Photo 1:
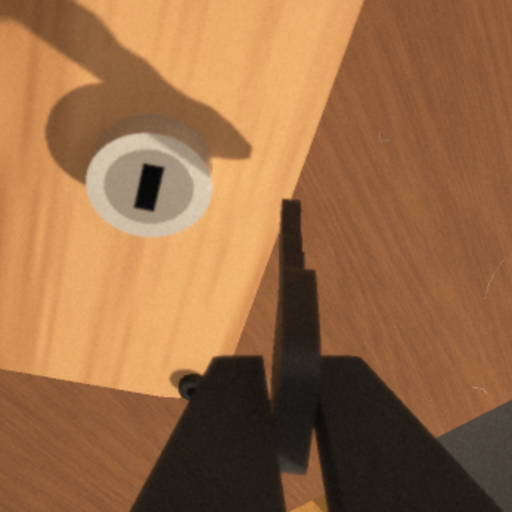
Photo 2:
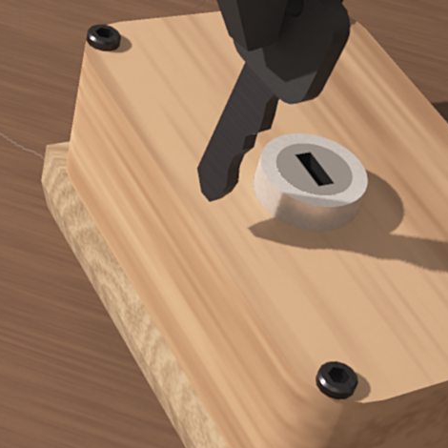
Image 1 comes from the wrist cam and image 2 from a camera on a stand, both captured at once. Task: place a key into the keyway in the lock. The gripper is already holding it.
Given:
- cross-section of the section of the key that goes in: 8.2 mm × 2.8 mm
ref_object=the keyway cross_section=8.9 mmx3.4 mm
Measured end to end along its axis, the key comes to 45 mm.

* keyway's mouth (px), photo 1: (148, 187)
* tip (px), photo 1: (290, 205)
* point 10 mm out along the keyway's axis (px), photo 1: (143, 226)
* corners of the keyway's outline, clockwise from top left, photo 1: (143, 162), (165, 166), (154, 211), (133, 207)
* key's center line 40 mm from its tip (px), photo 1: (293, 393)
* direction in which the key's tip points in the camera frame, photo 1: [0.14, -0.44, 0.89]
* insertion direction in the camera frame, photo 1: [0.05, -0.53, 0.84]
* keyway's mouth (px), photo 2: (314, 169)
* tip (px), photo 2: (211, 195)
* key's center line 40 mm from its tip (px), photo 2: (299, 9)
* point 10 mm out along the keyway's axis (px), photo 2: (328, 126)
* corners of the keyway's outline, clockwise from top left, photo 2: (294, 154), (310, 151), (334, 183), (318, 186)
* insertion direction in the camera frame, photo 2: [-0.25, 0.70, 0.67]
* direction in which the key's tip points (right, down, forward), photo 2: [-0.38, 0.66, 0.65]
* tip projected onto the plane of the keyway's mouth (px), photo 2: (210, 197)
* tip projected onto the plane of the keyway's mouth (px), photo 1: (289, 204)
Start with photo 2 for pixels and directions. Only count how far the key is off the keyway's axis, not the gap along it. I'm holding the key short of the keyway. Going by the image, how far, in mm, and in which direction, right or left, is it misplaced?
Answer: 16 mm, left
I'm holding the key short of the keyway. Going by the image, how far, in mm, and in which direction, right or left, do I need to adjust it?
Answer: 16 mm, right
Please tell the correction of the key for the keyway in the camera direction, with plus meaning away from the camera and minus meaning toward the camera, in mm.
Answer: +16 mm
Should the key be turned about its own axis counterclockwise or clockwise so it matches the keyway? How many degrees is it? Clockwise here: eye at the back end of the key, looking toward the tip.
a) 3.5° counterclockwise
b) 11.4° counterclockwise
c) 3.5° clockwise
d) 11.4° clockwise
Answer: d
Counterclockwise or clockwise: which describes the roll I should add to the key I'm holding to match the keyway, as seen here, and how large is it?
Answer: Clockwise, 11.4°.
